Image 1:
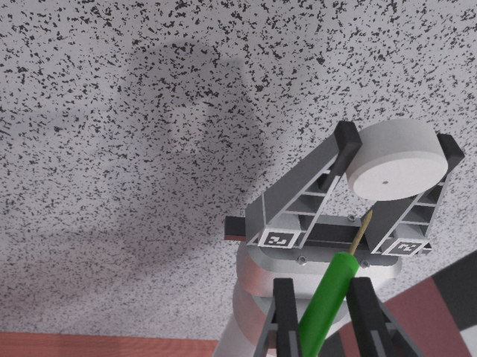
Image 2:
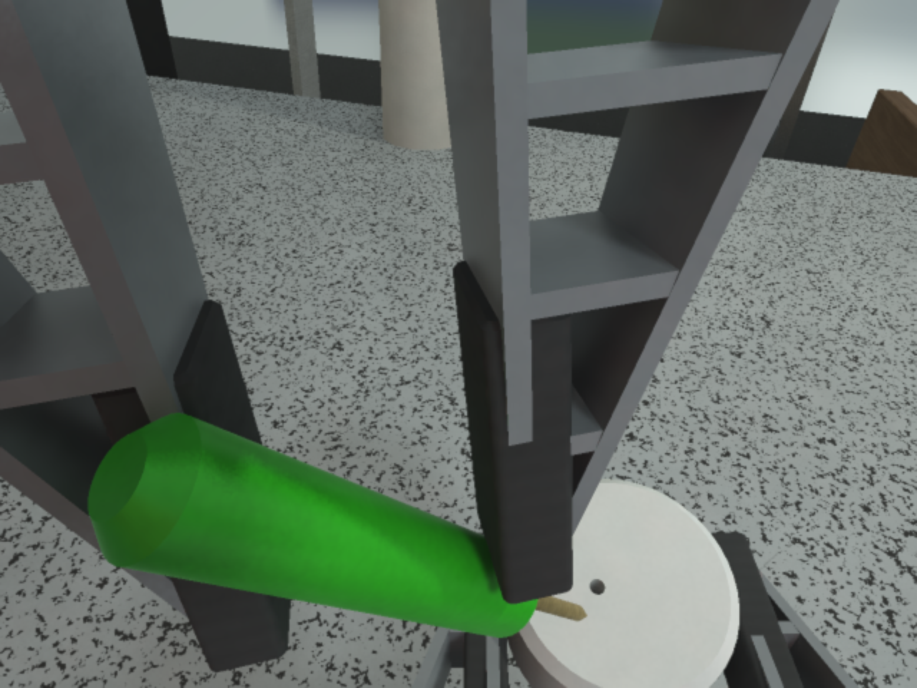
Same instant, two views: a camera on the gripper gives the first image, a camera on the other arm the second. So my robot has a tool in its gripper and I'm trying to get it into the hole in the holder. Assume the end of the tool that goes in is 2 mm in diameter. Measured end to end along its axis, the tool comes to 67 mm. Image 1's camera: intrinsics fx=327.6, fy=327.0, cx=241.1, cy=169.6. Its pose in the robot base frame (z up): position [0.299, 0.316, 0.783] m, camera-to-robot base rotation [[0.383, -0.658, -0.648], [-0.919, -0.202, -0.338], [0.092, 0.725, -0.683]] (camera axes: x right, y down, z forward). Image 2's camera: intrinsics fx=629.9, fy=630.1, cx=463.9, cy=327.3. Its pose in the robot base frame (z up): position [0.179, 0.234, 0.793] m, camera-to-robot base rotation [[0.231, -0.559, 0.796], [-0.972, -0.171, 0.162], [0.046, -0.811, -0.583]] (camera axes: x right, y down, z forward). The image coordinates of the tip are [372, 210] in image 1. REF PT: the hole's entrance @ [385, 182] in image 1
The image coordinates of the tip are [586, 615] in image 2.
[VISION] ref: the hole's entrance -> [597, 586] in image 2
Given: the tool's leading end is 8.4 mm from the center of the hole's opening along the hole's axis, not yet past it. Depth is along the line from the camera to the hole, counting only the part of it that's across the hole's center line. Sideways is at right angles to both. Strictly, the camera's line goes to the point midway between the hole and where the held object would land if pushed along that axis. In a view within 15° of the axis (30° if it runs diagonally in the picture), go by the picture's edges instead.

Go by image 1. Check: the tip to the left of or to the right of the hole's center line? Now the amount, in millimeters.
6.9 mm left
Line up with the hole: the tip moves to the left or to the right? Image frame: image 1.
right
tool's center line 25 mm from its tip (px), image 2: [490, 587]
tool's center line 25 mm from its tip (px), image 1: [344, 266]
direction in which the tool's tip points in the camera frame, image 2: [0.54, 0.45, 0.71]
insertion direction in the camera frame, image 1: [0.00, -0.85, 0.53]
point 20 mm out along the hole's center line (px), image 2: [619, 527]
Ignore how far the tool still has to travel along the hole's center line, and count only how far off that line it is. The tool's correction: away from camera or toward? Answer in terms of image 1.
Toward the camera.
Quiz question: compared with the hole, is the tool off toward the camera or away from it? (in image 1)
Away from it
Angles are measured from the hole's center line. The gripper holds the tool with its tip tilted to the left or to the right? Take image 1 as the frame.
The tip is tilted to the right.
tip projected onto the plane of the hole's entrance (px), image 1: [367, 190]
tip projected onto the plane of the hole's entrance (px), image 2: [578, 635]
